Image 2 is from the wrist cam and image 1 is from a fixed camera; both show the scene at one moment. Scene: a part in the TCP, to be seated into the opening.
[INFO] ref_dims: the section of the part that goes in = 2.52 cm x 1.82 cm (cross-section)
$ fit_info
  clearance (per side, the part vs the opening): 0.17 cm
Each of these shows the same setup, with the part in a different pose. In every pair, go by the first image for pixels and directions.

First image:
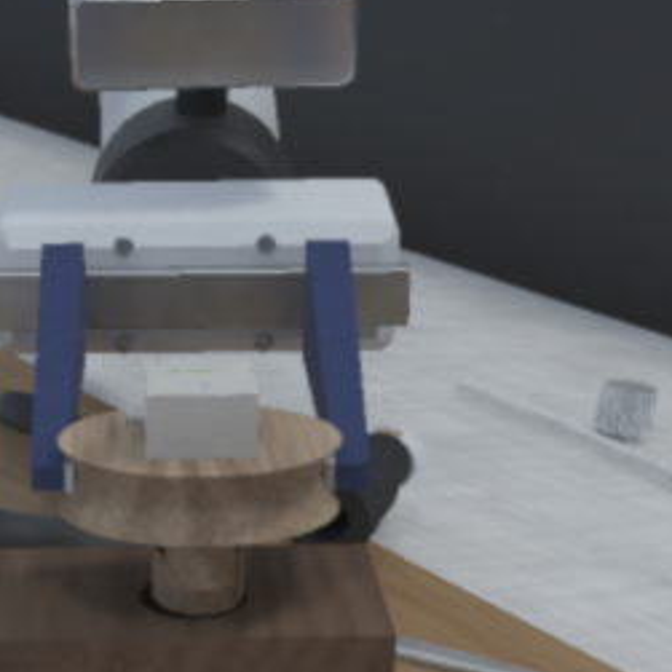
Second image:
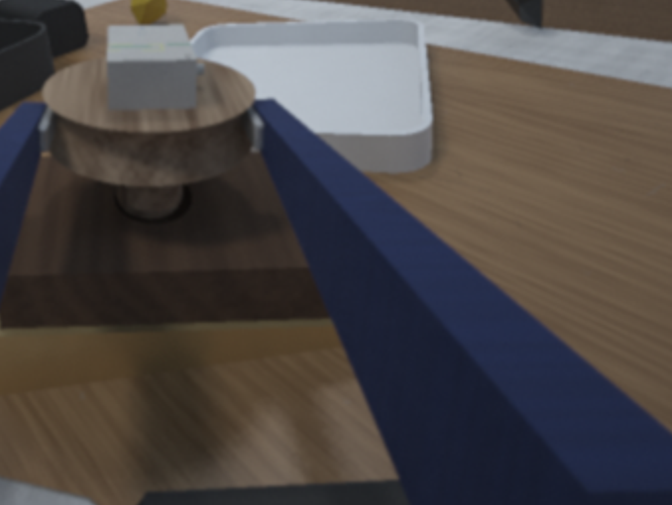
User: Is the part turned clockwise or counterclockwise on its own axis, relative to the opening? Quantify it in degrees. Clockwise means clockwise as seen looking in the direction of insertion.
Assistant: 0°

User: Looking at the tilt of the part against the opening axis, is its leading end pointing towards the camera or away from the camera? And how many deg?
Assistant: 0°

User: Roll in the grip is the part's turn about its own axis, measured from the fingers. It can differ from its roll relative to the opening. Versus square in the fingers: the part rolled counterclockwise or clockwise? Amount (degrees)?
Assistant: Counterclockwise, 1°
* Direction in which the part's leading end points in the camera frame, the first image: [0.03, 0.91, 0.40]

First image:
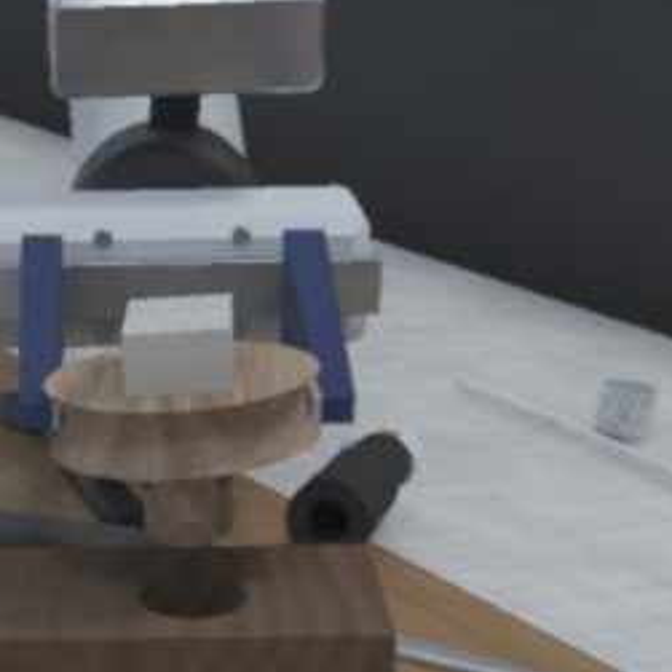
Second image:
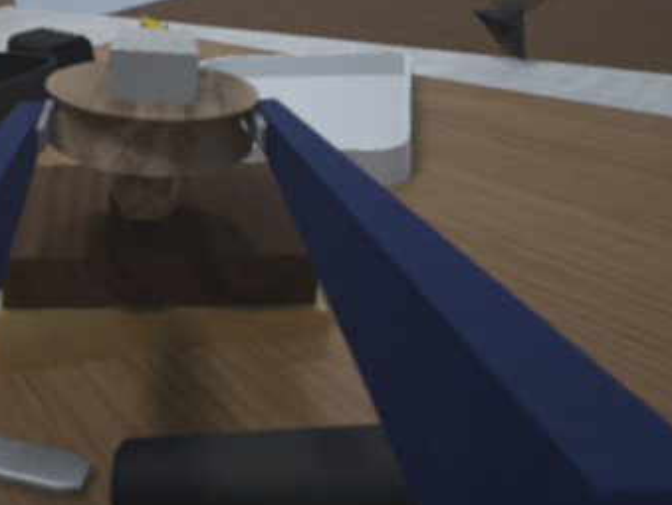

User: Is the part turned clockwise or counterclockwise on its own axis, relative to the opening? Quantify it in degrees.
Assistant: Clockwise, 3°

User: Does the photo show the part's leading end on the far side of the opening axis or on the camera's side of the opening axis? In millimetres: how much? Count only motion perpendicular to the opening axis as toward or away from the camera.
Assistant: Far side, 17.7 mm

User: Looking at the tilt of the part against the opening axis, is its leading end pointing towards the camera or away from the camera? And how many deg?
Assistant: Away, 1°

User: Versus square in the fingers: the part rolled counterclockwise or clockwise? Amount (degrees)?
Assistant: Clockwise, 3°
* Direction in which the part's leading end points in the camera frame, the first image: [0.09, 0.91, 0.41]
